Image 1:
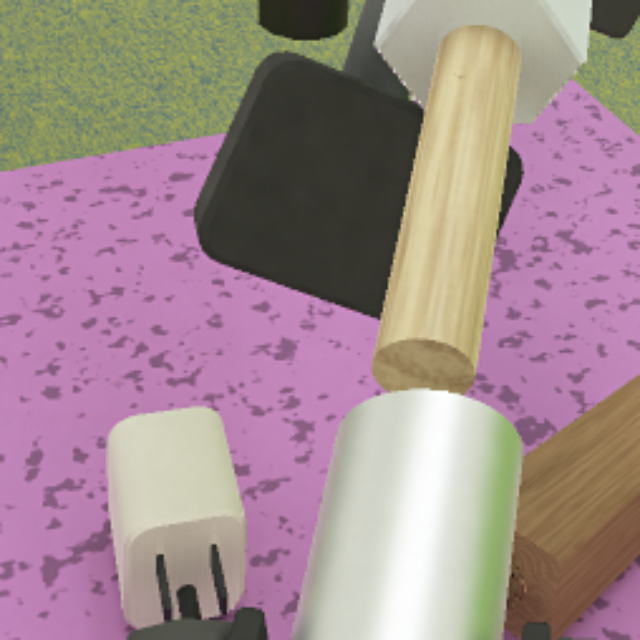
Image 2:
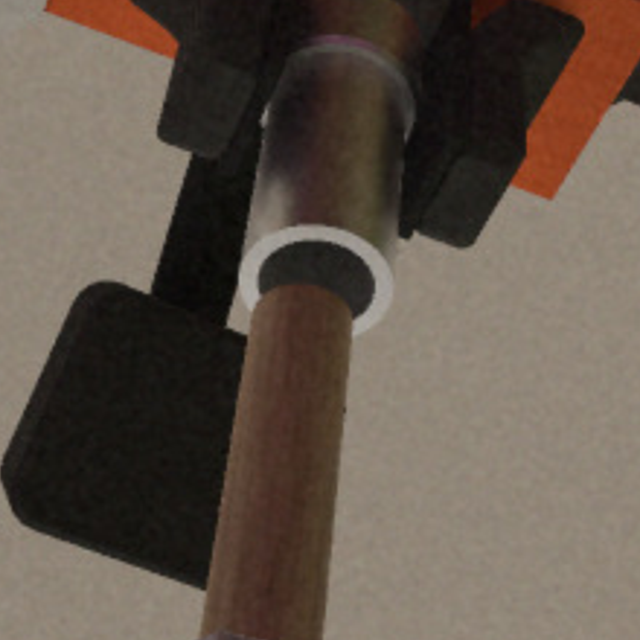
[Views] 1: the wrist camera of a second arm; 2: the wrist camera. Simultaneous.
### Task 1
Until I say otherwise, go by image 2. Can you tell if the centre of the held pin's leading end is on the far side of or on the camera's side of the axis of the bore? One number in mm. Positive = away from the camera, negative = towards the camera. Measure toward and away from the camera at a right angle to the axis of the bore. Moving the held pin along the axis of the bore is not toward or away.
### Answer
-5

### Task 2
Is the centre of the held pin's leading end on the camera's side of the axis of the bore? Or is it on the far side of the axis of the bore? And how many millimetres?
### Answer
5 mm to the camera's side

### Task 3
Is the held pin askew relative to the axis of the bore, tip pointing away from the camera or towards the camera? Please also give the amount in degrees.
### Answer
0°

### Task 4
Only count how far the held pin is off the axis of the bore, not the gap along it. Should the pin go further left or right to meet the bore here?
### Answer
right

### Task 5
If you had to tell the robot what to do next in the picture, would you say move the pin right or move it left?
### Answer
I'd say move it right.
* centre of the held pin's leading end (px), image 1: (423, 371)
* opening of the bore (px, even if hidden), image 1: (430, 446)
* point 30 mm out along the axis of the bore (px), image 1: (476, 169)
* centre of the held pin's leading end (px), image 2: (302, 321)
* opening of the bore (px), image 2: (316, 285)
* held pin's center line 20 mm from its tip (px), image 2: (279, 498)
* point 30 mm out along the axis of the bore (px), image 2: (285, 537)
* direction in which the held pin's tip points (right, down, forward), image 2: [-0.02, -0.64, 0.76]
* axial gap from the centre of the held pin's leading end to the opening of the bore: 10 mm
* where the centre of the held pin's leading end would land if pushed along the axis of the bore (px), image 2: (312, 244)
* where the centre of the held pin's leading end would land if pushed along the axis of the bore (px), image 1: (404, 478)

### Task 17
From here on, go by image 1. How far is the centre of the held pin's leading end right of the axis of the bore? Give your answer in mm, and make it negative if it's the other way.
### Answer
-2

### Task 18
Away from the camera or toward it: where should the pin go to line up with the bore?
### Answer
Toward it

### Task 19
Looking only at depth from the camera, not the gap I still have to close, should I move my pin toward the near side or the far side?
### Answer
Toward the near side.
